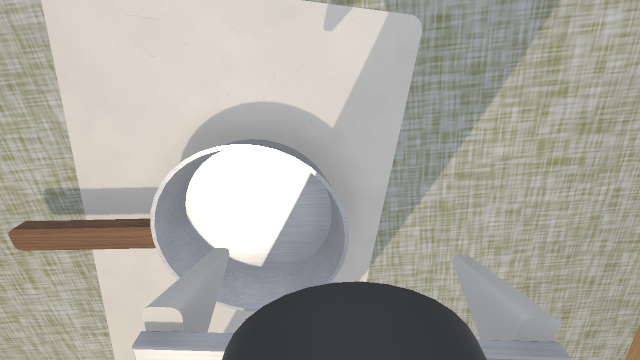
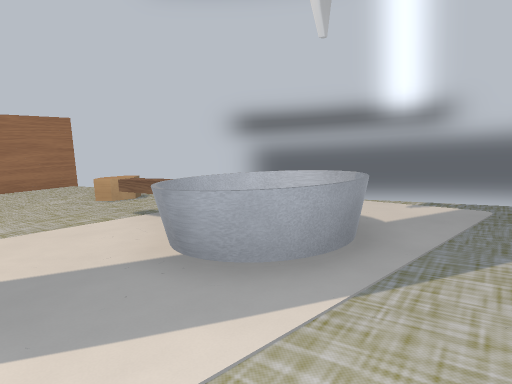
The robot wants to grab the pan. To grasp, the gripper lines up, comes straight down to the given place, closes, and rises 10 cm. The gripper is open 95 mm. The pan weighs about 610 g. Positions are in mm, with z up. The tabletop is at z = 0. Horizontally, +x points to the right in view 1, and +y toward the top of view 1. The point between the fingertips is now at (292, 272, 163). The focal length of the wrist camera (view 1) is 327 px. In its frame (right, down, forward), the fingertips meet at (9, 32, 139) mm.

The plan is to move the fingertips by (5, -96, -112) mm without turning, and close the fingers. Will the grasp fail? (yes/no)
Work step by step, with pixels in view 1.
Open fingertips: (282, 264) and (392, 267)
Their height above the table: 51 mm
Way in: clear.
Between the pads: nothing. They close 6 mm short of it.
Answer: yes
